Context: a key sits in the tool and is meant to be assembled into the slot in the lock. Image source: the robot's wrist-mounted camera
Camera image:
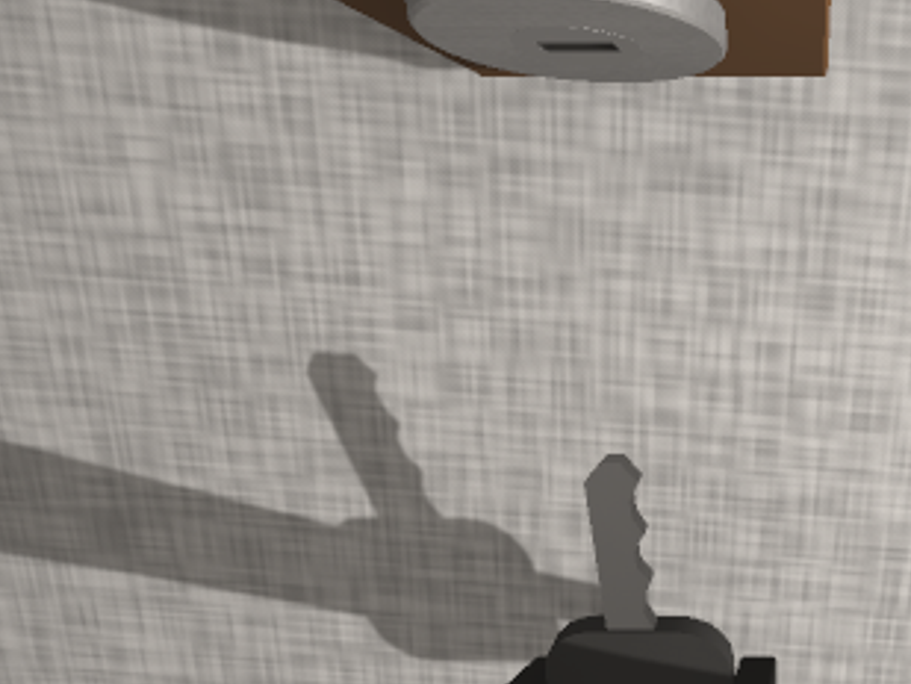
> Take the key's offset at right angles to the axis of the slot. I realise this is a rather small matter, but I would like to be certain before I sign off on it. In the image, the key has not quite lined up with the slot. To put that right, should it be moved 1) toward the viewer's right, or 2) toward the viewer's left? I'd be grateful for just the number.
2
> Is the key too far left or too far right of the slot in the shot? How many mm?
Right, 0.7 mm
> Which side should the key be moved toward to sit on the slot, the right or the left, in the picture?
left
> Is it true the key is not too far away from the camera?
No
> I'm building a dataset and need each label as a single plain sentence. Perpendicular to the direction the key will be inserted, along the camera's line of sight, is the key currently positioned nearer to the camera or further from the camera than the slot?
It is positioned further from the camera.
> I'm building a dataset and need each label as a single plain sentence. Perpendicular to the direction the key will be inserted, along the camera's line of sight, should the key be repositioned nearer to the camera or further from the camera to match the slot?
It should be repositioned nearer to the camera.
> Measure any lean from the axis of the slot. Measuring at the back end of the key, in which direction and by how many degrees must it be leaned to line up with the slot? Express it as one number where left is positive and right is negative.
+3°
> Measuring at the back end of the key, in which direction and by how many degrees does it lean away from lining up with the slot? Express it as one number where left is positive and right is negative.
-3°
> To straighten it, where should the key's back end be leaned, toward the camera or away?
It should be leaned toward the camera.
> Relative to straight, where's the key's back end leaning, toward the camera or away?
It's leaning away from the camera.
